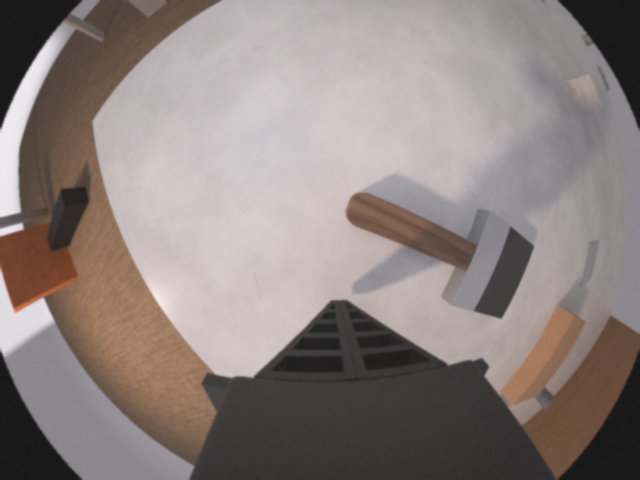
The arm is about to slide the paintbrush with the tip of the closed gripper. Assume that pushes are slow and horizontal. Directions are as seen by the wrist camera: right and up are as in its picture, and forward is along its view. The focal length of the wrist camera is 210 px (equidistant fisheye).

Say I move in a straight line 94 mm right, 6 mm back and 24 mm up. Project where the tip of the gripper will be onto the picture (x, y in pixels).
(476, 261)

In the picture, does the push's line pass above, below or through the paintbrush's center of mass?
Through it

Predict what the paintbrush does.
It slides along with almost no turn.

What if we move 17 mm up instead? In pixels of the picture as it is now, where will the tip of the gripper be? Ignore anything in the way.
(339, 277)

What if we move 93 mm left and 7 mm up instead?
(194, 287)

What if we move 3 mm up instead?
(339, 301)
